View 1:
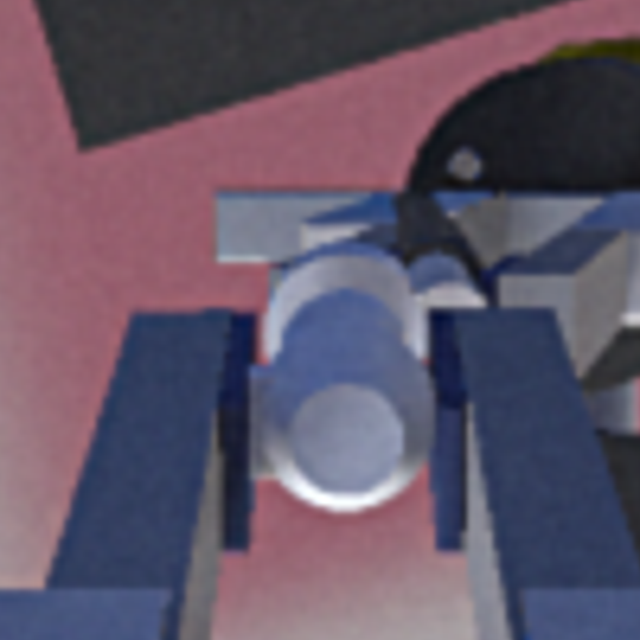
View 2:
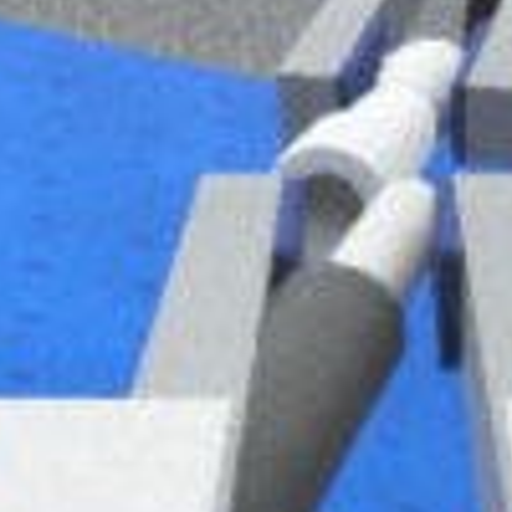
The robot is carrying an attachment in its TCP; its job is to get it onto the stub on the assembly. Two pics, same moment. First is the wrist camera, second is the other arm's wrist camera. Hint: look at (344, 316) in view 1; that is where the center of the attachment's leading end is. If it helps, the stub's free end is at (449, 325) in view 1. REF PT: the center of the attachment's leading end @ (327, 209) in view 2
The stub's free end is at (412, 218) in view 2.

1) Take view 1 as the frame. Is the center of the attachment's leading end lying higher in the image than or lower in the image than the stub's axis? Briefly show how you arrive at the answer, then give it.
Leading end at (344, 316), stub at (449, 325)
Gap along the axis ≈ 5.4 mm
Pushed straight on, it lands at (344, 309)
Its miss has a component of 15.7 px up in the image
Scale that way ≈ 8.99 px/mm
Offset = 15.7 / 8.99 = 1.7 mm
So: Higher

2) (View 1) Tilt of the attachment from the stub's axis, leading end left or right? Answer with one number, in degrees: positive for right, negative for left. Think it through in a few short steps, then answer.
Leading end at (344, 316)
50 mm back along its center line: (345, 401)
If it were straight, that would be at (345, 401)
The difference has a component of 0.0 px left
At about 12.26 px/mm, that's 0.0 / 12.26 = 0.0 mm
Its back end leans asin(0.0 / 50) = 0° that way
So: 0

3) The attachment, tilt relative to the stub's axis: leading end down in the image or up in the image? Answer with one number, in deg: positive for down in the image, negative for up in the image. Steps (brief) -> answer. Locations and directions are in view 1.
Leading end at (344, 316)
50 mm back along its center line: (345, 401)
If it were straight, that would be at (345, 401)
The difference has a component of 0.0 px up in the image
At about 12.04 px/mm, that's 0.0 / 12.04 = 0.0 mm
Its back end leans asin(0.0 / 50) = 0° that way
So: 0
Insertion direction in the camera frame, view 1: [0.04, -0.17, 0.98]
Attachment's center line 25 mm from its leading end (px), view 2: (378, 148)
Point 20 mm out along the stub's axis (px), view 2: (447, 165)
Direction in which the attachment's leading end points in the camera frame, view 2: [-0.25, 0.35, -0.90]
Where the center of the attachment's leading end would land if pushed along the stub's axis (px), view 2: (314, 225)
